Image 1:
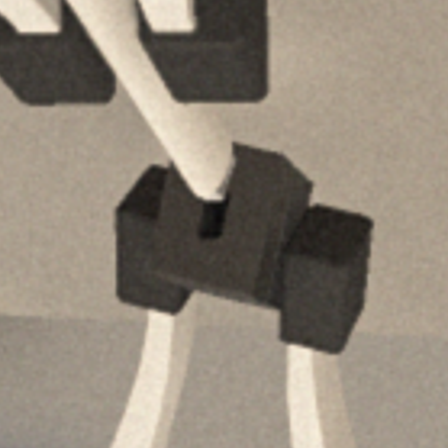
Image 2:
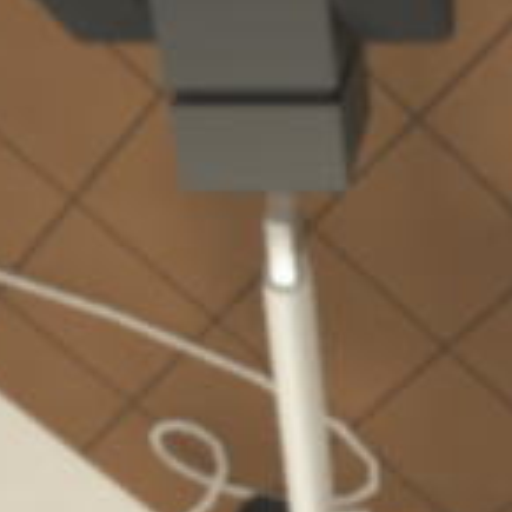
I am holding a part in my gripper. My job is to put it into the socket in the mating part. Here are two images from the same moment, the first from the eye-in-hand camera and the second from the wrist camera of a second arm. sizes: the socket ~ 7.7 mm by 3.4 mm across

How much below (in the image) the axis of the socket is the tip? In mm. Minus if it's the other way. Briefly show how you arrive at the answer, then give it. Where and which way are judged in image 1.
Tip at (220, 177), socket at (214, 212)
Gap along the axis ≈ 7.1 mm
Pushed straight in, it lands at (233, 187)
Its miss has a component of 25.4 px up in the image
Scale that way ≈ 7.73 px/mm
Offset = 25.4 / 7.73 = 3.3 mm
Final answer: -3.3
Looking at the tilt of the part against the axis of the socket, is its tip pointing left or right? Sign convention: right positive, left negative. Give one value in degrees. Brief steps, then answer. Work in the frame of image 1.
Tip at (220, 177)
50 mm back along its center line: (134, 29)
If it were straight, that would be at (96, 84)
The difference has a component of 38.1 px right
At about 10.09 px/mm, that's 38.1 / 10.09 = 3.8 mm
Its back end leans asin(3.8 / 50) = 4° that way, so its tip points left
Final answer: -4
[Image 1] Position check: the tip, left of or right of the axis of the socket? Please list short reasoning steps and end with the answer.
Tip at (220, 177), socket at (214, 212)
Gap along the axis ≈ 7.1 mm
Pushed straight in, it lands at (233, 187)
Its miss has a component of 19.5 px right
Scale that way ≈ 7.37 px/mm
Offset = 19.5 / 7.37 = 2.6 mm
Final answer: right
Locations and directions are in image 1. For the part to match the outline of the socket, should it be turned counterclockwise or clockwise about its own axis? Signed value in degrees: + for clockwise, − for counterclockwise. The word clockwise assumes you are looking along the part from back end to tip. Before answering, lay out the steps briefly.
Across its tip, its midline runs from (212, 202) to (227, 152)
Matched to the socket, that would run from (214, 202) to (226, 152)
So it's rolled about 3° clockwise
Final answer: -3
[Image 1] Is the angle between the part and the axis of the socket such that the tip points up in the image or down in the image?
down
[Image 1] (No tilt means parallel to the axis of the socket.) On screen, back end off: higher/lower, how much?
Higher, 6°
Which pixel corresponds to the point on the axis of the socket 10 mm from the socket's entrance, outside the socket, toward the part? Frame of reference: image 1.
(194, 200)
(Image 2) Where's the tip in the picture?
(279, 207)
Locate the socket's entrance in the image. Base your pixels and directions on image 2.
(282, 152)
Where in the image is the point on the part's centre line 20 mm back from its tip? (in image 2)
(297, 372)
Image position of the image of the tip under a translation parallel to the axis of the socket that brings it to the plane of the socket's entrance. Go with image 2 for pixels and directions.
(270, 137)
